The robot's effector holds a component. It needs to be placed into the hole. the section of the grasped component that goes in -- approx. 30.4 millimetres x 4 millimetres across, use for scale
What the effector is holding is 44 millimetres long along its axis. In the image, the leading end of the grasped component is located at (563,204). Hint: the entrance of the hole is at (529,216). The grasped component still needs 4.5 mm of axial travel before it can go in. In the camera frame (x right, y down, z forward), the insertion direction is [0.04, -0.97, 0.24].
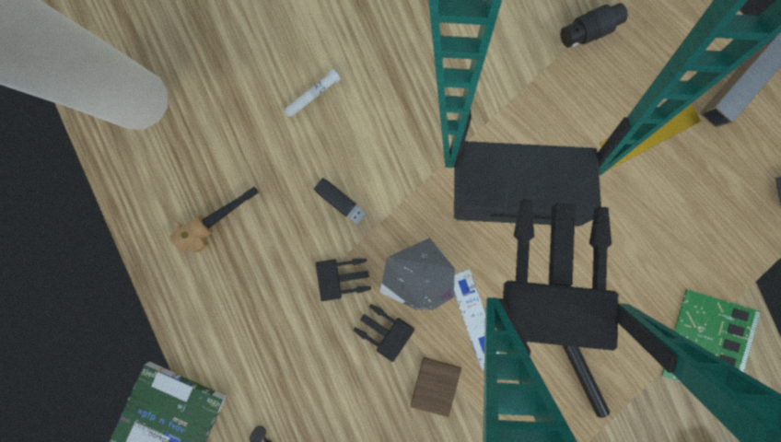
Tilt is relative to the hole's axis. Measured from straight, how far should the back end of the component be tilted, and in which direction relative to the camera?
4°, toward the camera
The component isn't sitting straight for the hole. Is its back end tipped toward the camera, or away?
Away
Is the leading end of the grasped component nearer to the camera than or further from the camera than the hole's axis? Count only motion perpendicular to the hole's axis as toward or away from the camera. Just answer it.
nearer
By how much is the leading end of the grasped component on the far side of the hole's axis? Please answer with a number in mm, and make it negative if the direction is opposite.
-31.4
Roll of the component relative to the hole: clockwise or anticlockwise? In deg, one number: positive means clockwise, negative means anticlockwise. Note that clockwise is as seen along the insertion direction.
-1
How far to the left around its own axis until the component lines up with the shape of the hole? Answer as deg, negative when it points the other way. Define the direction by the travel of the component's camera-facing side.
-1
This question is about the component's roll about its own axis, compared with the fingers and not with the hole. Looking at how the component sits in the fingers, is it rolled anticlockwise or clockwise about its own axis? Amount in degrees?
0°
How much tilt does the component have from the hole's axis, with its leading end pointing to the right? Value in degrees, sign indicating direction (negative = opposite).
5
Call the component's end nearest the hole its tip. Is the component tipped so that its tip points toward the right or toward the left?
Its tip points toward the right.
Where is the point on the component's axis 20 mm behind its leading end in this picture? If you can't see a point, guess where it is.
(560,266)
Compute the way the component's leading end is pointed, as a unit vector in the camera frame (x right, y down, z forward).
[0.10, -0.98, 0.15]
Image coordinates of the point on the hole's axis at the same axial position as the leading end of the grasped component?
(530,227)
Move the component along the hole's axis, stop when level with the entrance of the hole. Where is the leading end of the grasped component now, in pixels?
(562,191)
